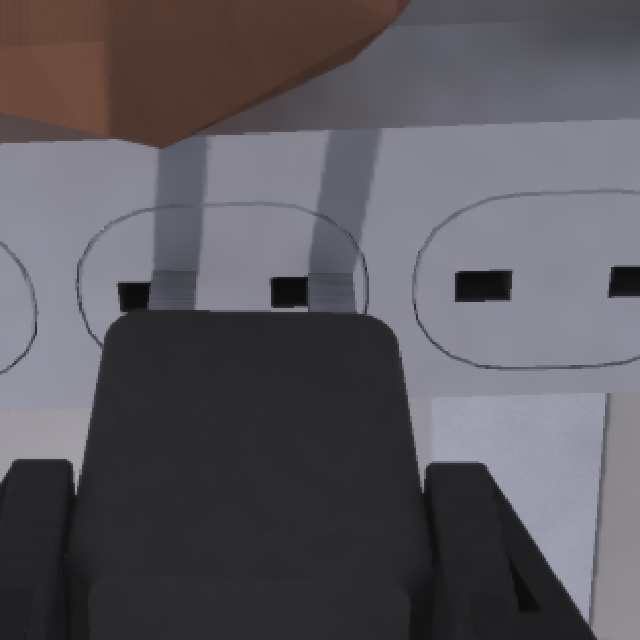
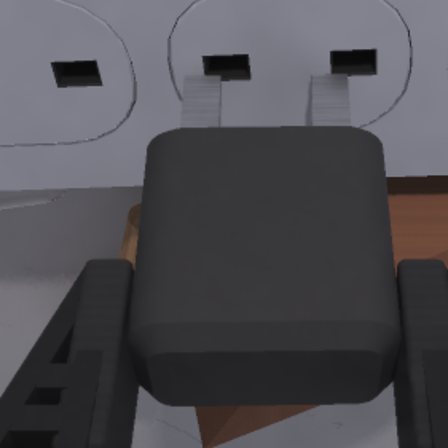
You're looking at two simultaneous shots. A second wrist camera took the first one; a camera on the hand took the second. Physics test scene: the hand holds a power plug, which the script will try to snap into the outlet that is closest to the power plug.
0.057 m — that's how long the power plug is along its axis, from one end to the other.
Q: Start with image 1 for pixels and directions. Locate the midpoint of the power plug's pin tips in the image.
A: (251, 281)
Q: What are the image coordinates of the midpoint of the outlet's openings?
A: (222, 294)
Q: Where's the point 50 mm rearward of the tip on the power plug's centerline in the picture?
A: (248, 580)
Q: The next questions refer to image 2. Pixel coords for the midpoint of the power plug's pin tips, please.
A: (266, 81)
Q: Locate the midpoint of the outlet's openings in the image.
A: (290, 65)
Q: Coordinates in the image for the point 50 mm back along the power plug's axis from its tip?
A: (265, 335)
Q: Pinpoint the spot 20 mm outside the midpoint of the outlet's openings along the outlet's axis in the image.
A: (289, 144)
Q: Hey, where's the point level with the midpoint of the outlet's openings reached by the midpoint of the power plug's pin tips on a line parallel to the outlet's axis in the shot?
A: (266, 79)
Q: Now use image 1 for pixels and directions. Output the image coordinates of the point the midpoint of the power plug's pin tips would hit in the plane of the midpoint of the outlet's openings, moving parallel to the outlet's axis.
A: (251, 278)
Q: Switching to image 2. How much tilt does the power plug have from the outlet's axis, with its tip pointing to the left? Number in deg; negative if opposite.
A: +1
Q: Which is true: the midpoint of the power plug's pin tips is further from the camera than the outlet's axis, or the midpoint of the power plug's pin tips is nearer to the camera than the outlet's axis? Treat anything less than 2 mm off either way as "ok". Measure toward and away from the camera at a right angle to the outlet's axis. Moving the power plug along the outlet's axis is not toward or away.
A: further
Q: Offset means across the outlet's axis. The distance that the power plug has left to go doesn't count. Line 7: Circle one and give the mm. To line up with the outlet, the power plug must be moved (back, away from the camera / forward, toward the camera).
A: Forward, toward the camera, 3.1 mm
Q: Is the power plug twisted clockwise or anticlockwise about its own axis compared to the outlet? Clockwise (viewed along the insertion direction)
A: clockwise
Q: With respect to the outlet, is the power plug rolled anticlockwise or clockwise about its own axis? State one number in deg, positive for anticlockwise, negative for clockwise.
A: -3
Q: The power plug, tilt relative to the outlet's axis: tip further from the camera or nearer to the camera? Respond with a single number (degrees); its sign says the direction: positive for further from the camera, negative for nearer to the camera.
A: -7
